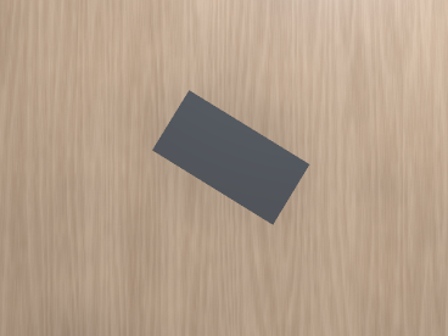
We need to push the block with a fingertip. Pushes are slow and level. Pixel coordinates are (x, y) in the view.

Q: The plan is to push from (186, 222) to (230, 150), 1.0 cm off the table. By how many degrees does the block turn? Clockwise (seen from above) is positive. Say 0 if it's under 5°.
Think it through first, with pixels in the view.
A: In the view, it goes mostly up.
The center of mass is at (228, 155).
The push's line passes through the center of mass.
Pushing up, through the center of mass, slides it with almost no turn.
Answer: 0
